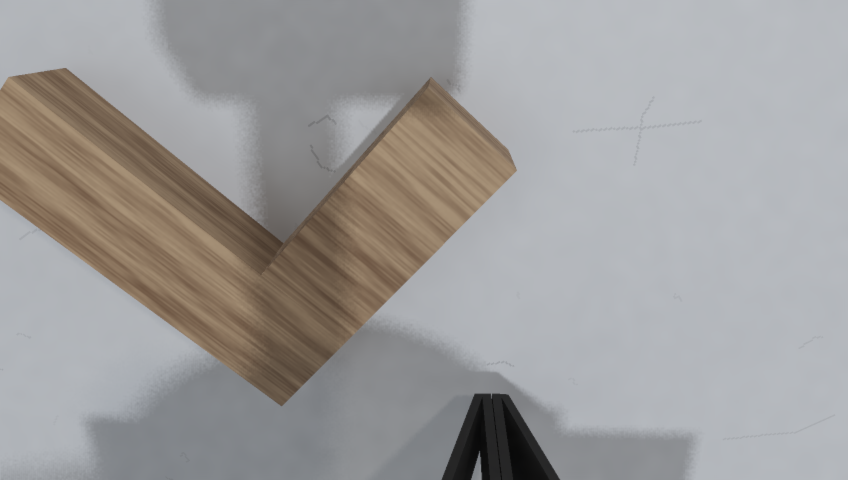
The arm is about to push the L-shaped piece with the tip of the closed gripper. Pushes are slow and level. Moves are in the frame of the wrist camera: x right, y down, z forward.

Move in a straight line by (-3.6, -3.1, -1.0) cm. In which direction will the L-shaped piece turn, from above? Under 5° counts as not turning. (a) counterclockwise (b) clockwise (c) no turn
c
